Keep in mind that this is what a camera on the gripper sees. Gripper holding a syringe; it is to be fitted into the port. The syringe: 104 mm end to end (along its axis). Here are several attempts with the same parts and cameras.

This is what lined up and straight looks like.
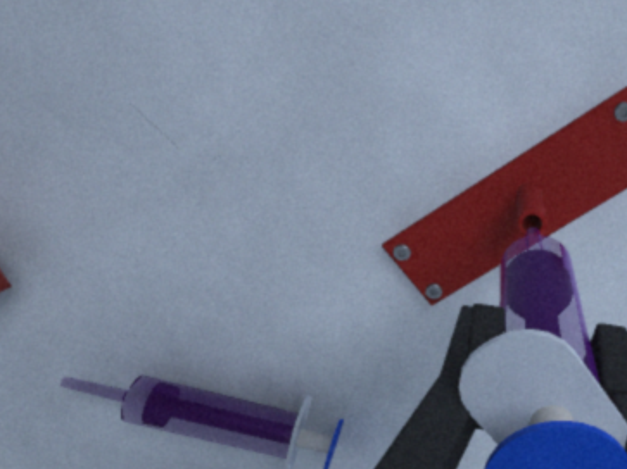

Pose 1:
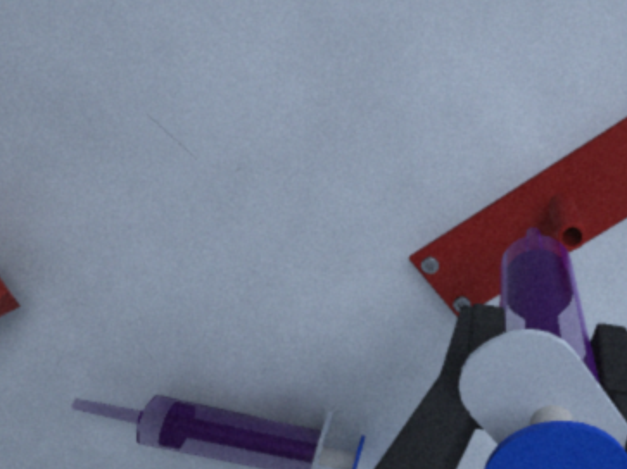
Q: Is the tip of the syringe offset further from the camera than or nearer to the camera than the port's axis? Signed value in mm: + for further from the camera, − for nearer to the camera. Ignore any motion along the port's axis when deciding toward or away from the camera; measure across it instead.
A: -4.2
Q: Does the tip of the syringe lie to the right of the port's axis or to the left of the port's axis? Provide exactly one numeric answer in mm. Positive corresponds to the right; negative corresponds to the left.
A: -11.2
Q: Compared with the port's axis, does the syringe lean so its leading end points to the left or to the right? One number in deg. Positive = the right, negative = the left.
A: 2
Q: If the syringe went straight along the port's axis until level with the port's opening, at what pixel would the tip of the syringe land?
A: (533, 233)

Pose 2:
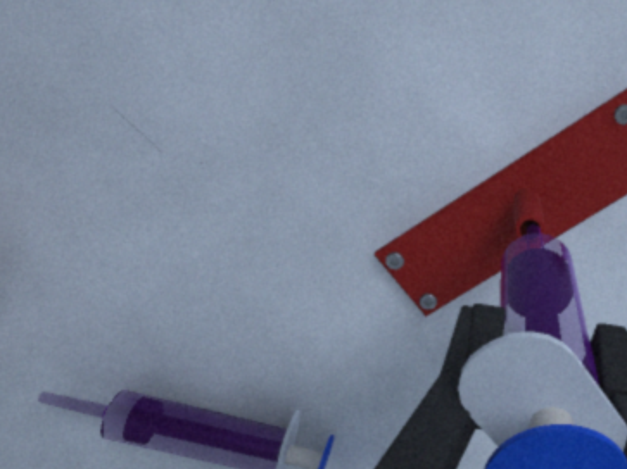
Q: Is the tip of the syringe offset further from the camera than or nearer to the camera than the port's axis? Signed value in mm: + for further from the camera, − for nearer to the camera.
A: 0.6
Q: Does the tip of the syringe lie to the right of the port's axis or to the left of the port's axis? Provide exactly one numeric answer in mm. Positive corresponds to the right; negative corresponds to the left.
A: 1.1
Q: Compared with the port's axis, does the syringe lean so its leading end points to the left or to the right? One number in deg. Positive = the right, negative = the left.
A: 1
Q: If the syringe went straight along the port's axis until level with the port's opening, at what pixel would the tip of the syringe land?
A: (533, 231)

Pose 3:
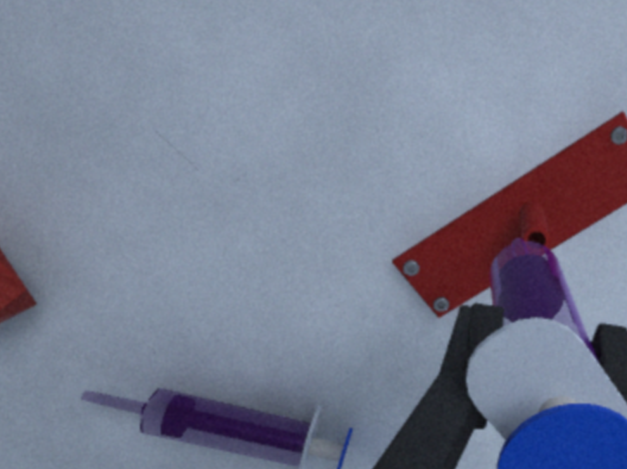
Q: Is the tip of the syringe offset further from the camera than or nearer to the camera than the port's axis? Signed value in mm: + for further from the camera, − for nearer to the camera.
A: -6.7
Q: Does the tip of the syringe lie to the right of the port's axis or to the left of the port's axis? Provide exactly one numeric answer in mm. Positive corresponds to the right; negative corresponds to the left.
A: -5.9
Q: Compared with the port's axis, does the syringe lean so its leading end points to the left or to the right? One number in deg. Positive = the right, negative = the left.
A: -3
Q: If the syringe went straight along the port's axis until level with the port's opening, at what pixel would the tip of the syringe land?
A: (516, 223)
